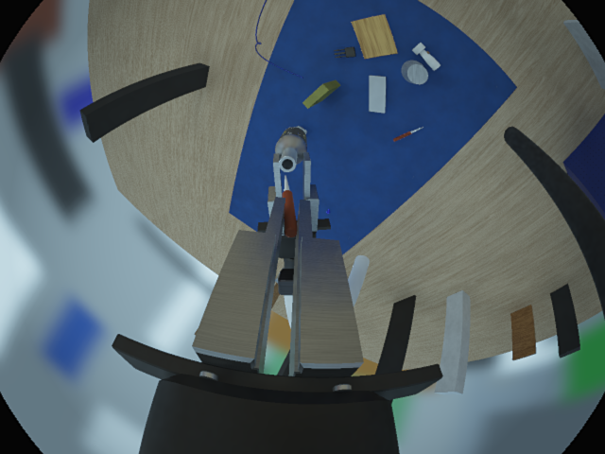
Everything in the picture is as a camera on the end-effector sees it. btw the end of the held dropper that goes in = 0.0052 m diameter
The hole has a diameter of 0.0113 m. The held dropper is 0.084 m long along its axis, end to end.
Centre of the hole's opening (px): (287, 164)
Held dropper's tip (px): (285, 175)
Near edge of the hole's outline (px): (288, 159)
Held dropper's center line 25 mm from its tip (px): (286, 188)
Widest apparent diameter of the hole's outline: 11 px
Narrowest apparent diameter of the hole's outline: 11 px
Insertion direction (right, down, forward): [0.01, -0.56, 0.83]
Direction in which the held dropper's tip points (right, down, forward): [-0.11, -0.62, 0.78]
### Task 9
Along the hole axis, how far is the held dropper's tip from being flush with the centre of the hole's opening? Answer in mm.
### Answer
Unclear at this size: roughly 10 to 33 mm. A closer look would help.
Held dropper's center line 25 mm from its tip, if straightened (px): (283, 186)
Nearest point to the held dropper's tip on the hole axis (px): (286, 168)
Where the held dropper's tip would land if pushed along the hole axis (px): (286, 171)
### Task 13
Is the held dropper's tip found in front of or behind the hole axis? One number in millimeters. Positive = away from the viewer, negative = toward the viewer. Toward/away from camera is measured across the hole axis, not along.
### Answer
+7
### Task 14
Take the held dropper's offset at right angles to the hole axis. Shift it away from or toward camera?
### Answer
Toward
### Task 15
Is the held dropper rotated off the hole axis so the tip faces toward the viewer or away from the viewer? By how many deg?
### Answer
2° toward
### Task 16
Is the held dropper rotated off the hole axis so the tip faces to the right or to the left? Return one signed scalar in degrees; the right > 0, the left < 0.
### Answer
-8
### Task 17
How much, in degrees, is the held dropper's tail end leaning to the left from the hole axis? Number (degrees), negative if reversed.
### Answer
-8
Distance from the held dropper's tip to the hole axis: 7 mm
